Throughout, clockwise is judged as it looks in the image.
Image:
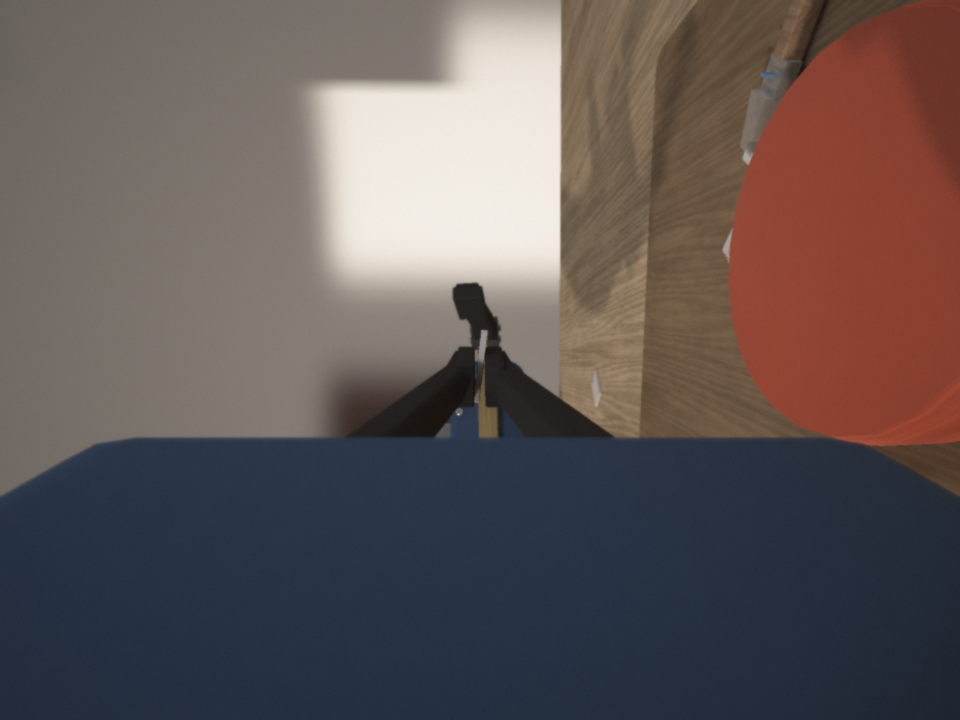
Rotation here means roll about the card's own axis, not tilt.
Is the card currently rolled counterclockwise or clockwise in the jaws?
Clockwise
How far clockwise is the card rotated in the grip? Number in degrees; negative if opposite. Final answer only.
7
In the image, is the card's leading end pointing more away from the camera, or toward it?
Away
